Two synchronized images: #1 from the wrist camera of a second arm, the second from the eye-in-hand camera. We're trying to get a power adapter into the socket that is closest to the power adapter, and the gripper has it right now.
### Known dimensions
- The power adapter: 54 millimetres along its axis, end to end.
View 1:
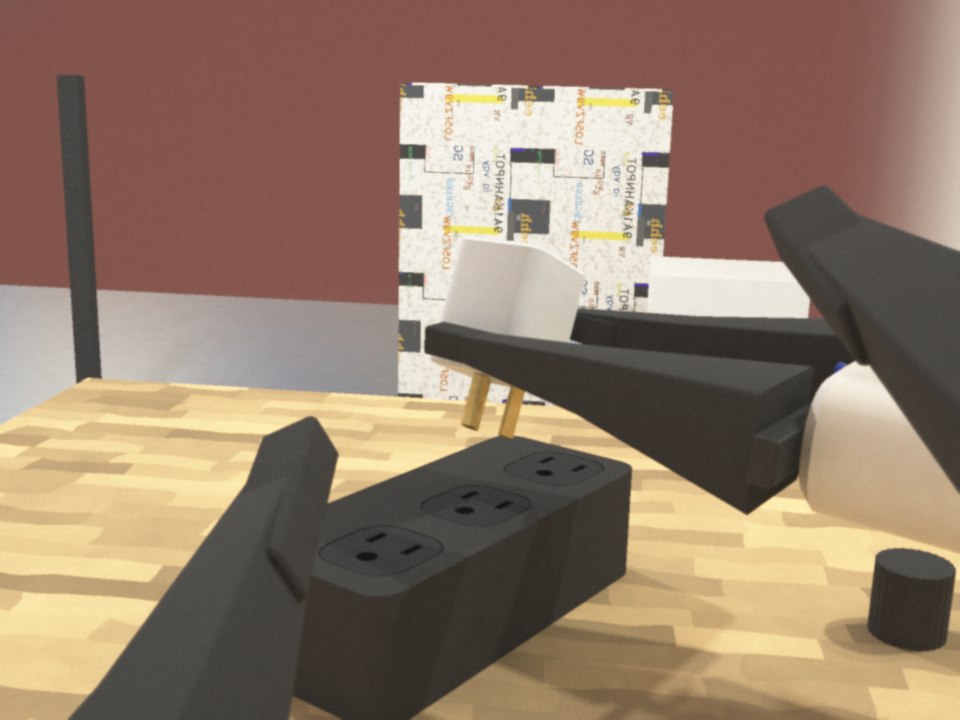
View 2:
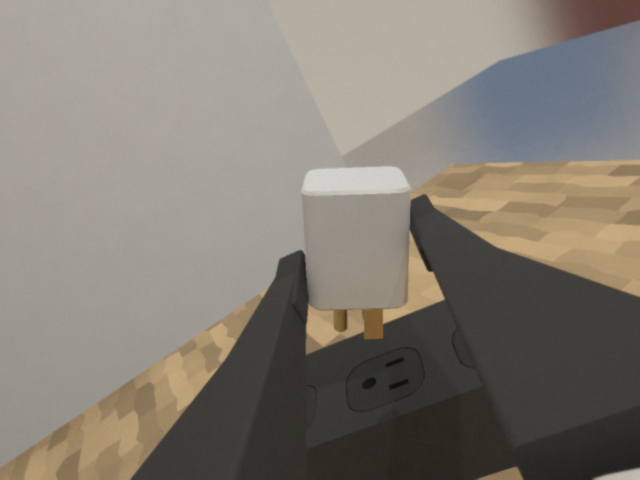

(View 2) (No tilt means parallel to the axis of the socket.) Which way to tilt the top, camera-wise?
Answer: Away from the camera.
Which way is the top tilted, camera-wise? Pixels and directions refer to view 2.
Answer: Toward the camera.
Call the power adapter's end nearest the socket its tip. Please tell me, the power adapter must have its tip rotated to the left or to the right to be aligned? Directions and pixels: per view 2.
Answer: To the right.
